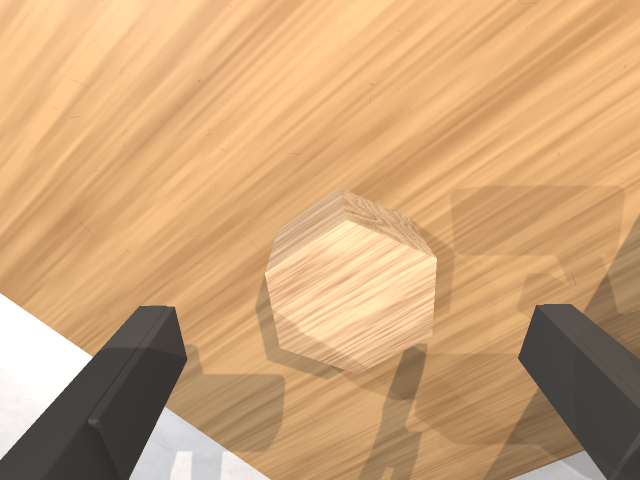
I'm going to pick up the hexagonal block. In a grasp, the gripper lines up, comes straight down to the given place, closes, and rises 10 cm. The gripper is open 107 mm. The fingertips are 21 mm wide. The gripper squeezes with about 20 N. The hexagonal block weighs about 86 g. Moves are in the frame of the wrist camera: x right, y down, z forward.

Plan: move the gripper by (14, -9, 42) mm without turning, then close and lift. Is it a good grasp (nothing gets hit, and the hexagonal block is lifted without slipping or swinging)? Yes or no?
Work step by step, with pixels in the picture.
Open fingertips: (253, 286) and (495, 285)
Their height above the table: 24 mm
Way in: clear.
The fingers overlap it by 17 mm from their tips.
Width at the pads: 63 mm
Once gripped, the pads press on it head-on.
Weight: about 86 g
Center of mass: (348, 278), 2 mm horizontally from the middle of where it's gripped
The pads can hold that.
Answer: Yes
